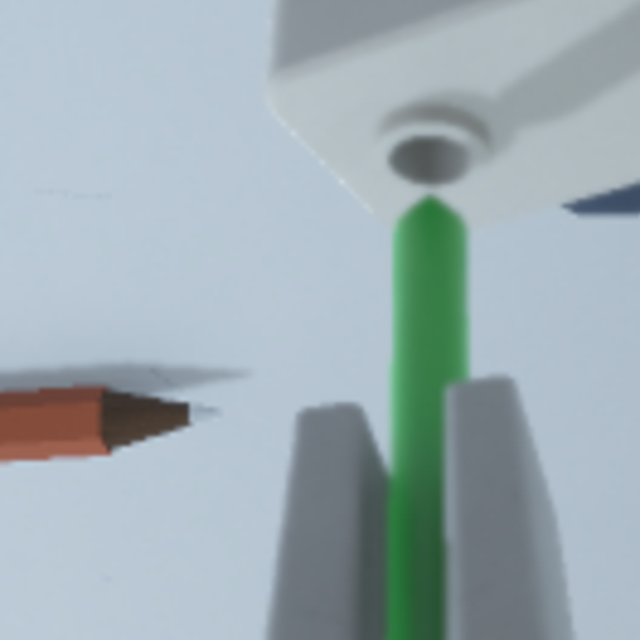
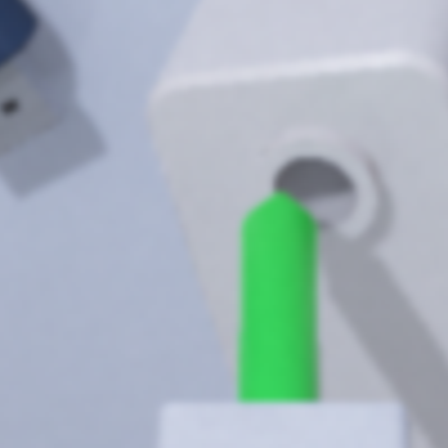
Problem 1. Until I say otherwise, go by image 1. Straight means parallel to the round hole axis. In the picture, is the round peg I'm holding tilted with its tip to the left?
Yes
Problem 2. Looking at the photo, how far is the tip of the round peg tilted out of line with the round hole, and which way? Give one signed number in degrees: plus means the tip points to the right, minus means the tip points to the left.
-2°
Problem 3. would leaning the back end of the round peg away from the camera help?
yes
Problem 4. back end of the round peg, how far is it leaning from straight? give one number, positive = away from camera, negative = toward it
-15°
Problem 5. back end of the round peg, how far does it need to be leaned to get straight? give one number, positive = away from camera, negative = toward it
+15°
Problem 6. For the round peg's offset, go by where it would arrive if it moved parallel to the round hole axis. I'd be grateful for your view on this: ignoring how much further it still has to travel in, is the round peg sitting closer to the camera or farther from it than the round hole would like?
farther
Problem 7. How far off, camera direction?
2.4 mm too far from the camera.
